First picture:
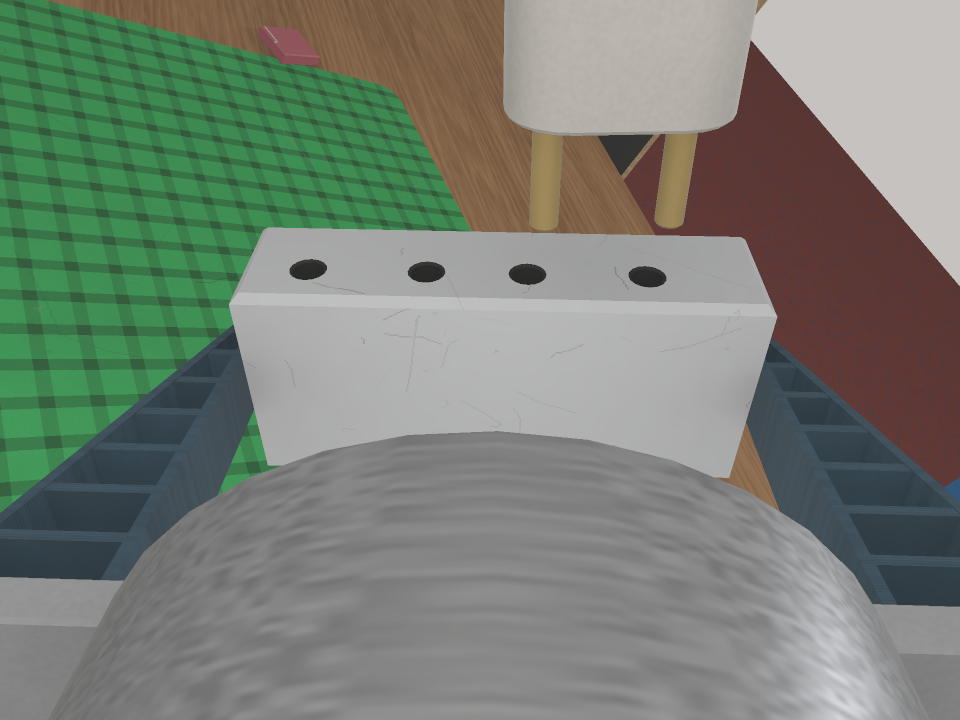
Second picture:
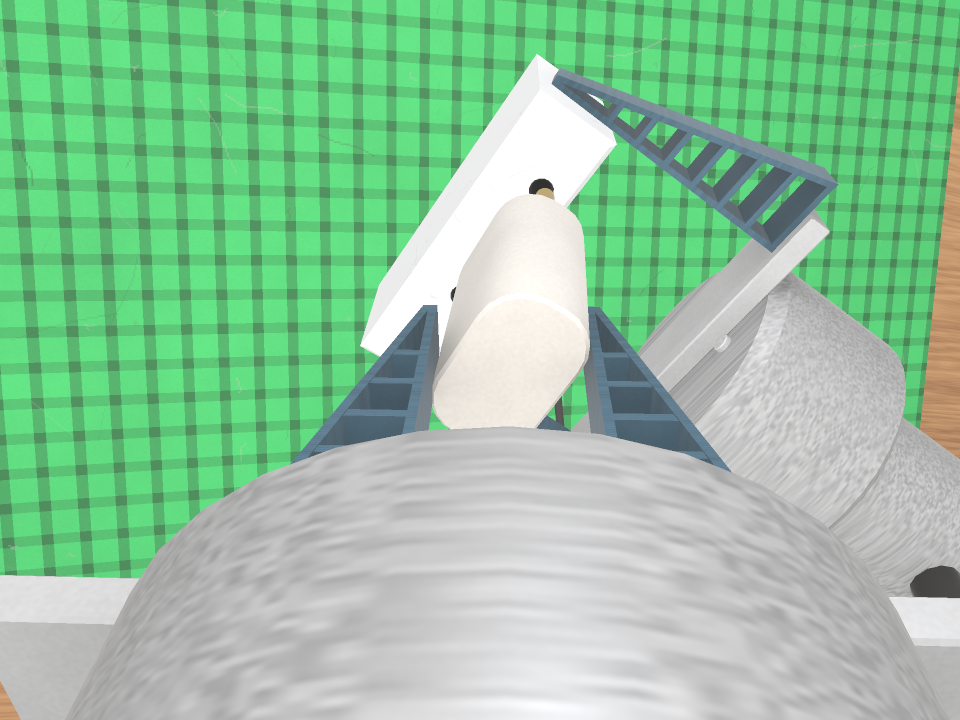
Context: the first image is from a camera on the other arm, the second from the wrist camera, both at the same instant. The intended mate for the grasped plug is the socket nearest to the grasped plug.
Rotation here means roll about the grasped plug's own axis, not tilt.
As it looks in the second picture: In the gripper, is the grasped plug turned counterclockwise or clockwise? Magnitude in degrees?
Clockwise, 30°

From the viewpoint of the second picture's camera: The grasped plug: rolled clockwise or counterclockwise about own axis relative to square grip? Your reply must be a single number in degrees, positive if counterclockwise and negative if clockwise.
-30

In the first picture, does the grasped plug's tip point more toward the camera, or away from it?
Away
